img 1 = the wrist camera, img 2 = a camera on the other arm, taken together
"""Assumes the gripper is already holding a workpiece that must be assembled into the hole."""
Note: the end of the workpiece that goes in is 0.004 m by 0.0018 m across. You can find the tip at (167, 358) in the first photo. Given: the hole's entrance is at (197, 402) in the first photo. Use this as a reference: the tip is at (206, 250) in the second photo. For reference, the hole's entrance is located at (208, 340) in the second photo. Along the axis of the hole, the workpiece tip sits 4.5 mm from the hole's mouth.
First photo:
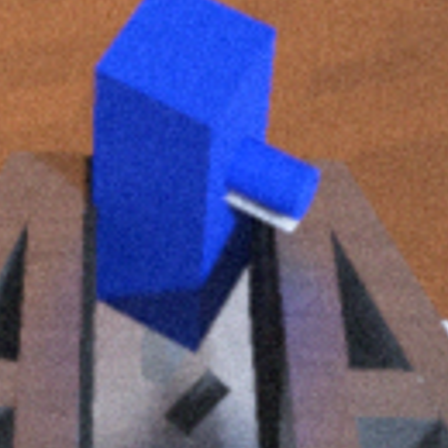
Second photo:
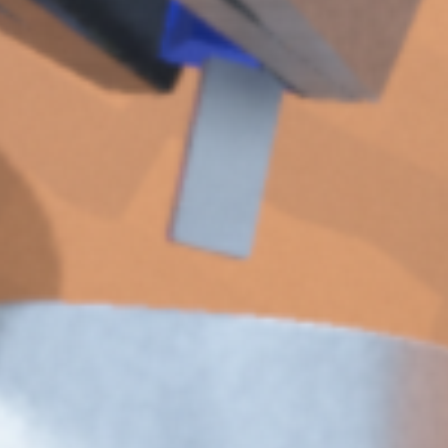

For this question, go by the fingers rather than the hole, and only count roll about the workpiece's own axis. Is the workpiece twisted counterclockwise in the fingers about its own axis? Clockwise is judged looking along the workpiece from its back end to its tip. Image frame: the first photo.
No
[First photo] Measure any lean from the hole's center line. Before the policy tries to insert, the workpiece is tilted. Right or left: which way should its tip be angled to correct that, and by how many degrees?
Right, 6.0 degrees
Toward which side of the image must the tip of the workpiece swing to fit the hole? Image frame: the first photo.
Right
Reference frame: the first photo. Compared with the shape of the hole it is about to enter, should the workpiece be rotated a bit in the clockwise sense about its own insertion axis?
Yes
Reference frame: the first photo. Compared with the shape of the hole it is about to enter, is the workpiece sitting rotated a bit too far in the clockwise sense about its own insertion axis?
No
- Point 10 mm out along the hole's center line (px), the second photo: (221, 133)
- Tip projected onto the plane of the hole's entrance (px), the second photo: (200, 342)
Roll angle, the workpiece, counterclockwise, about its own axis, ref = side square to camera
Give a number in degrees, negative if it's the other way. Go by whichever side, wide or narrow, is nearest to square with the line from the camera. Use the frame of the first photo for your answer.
-25.9
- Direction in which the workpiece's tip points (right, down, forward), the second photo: [-0.22, 0.92, -0.32]
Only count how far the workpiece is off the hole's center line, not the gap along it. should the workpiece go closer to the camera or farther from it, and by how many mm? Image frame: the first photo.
closer to the camera, 1 mm
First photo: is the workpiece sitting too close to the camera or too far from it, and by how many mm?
too far from the camera, 1 mm
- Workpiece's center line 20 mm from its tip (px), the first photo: (178, 177)
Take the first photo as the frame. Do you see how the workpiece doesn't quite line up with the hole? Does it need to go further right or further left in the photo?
It needs to go further right.
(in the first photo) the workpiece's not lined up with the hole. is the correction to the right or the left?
to the right
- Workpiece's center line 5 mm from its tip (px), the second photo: (226, 151)
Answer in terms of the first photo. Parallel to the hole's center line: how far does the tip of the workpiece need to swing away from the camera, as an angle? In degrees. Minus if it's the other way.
5.5
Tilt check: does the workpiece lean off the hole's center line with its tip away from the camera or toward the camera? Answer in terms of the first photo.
Toward
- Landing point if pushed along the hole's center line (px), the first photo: (172, 387)
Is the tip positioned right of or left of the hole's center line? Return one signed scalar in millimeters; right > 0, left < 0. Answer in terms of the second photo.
0
